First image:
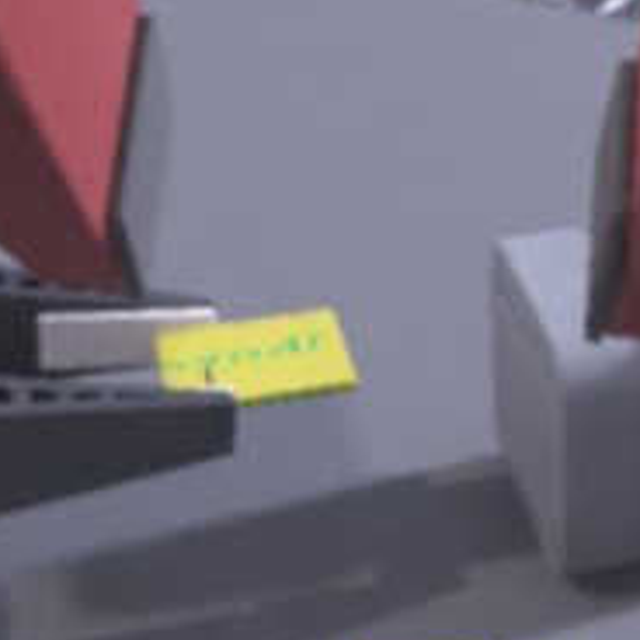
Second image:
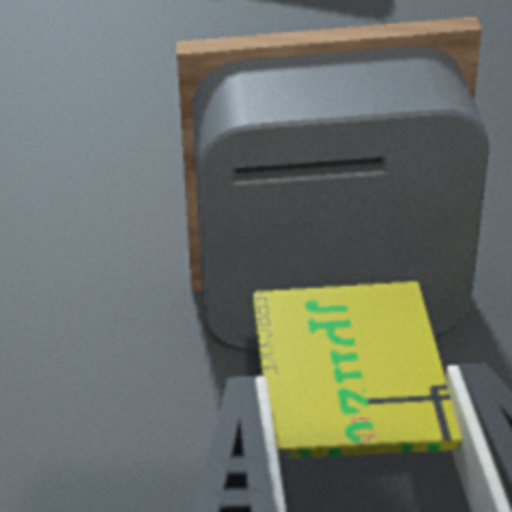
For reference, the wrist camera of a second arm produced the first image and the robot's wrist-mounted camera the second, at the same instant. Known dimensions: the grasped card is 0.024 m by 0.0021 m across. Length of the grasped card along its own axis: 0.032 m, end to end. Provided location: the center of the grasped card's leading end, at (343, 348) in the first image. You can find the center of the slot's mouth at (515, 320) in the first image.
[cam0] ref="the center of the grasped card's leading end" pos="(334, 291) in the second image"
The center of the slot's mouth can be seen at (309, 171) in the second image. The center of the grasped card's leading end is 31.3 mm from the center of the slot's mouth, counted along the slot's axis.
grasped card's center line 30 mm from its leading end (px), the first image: (173, 374)
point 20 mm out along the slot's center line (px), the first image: (405, 337)
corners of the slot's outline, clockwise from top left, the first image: (497, 279), (533, 350), (533, 362), (497, 292)
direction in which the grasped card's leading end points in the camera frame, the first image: [0.97, -0.15, 0.17]
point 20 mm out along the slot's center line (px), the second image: (324, 244)
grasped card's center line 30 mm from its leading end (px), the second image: (364, 438)
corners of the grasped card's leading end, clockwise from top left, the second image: (253, 291), (417, 280), (416, 291), (253, 302)
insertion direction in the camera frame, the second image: [0.03, -0.64, 0.77]
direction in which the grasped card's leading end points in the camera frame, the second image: [0.03, -0.64, 0.77]
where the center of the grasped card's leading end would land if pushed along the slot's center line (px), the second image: (309, 171)
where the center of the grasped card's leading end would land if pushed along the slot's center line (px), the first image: (515, 320)
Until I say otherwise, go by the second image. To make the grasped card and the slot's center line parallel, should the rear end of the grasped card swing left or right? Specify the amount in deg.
0°
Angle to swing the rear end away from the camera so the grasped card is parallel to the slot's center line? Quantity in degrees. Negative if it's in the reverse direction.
0
